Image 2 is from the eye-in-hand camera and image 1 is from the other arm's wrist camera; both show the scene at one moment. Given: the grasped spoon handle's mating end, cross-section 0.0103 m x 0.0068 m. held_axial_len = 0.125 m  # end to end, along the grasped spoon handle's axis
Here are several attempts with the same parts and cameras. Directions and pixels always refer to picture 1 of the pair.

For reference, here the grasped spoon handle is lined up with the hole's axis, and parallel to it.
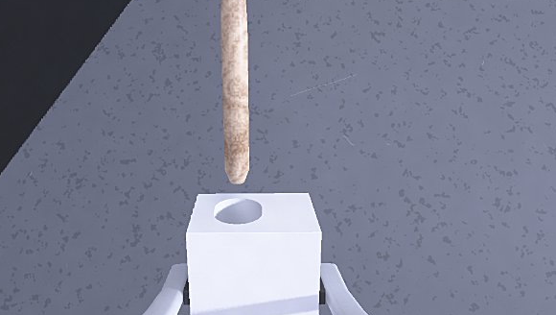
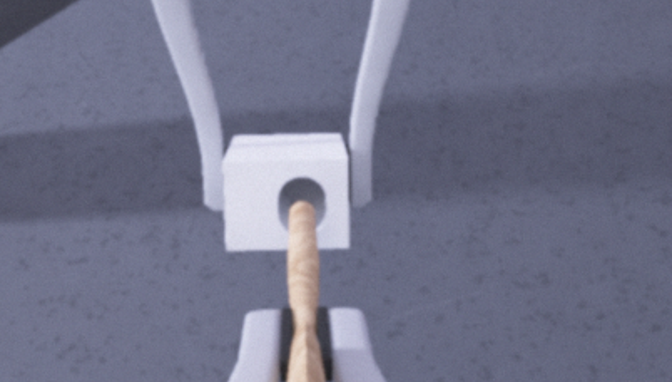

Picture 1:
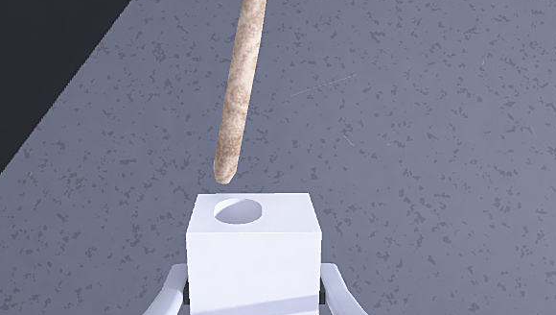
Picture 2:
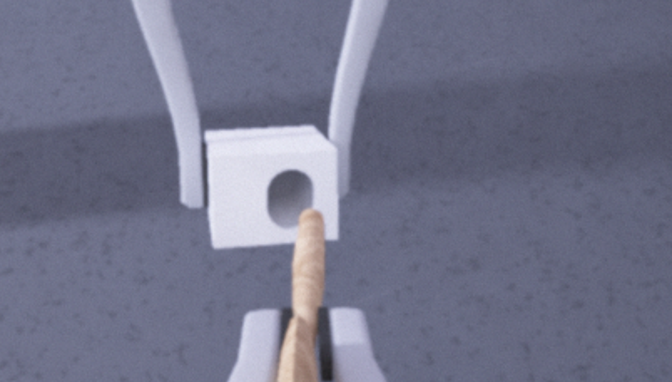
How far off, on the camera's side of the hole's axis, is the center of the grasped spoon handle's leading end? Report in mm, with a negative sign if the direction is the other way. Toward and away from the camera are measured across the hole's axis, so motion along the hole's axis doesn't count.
-5

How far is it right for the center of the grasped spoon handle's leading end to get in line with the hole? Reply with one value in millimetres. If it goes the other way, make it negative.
4

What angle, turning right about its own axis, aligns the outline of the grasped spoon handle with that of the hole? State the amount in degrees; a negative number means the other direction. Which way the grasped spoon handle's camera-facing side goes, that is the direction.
0

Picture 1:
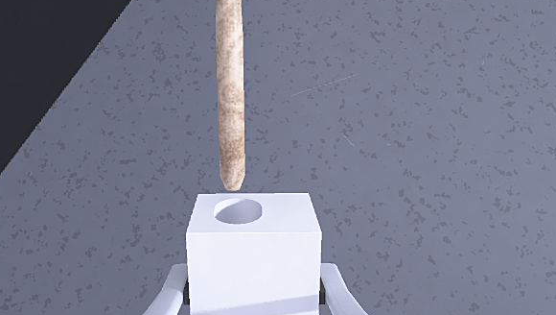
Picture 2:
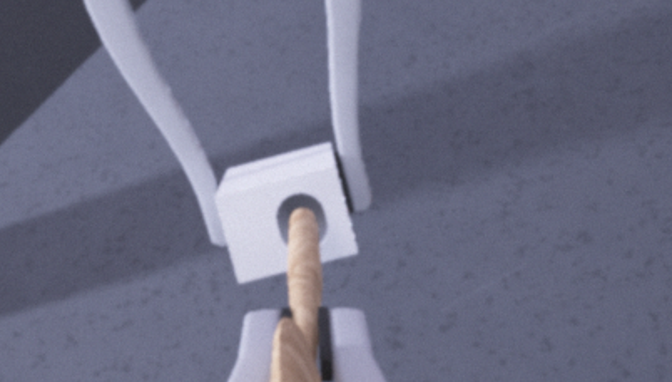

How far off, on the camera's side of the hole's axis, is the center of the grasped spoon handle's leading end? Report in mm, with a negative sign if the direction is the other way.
2

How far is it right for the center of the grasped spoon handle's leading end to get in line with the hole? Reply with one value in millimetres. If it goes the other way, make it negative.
1

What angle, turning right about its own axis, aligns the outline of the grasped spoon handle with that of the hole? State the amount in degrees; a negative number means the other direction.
0

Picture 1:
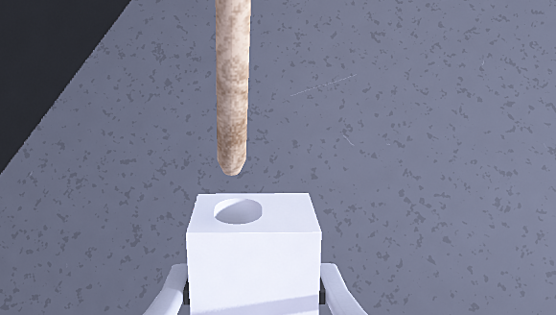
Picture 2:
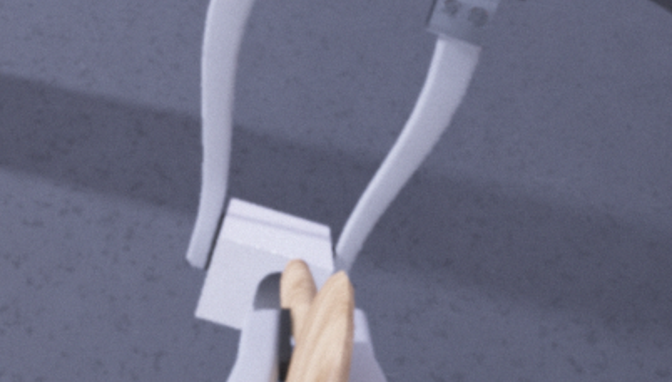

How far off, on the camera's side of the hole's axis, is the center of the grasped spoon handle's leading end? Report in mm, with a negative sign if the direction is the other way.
16

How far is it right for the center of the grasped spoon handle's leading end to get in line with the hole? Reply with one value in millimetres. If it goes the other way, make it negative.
1

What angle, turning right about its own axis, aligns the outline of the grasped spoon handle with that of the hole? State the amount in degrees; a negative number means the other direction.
0
